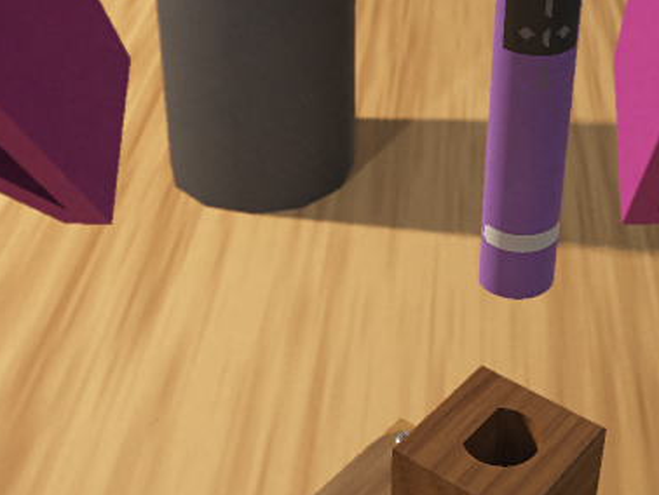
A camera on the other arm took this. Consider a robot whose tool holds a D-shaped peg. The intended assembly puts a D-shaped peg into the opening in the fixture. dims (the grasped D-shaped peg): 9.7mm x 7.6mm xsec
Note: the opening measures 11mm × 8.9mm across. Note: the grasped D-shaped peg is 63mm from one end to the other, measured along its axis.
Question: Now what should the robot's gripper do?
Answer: It's lined up and straight, so push it straight in.
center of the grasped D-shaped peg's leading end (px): [514, 274]
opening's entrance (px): [501, 436]
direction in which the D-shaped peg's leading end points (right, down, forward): [-0.04, 0.85, 0.52]
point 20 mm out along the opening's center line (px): [511, 321]
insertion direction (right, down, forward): [-0.05, 0.85, 0.52]
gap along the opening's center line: 27 mm
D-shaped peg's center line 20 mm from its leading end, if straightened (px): [526, 137]
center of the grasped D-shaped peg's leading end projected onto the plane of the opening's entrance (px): [501, 434]
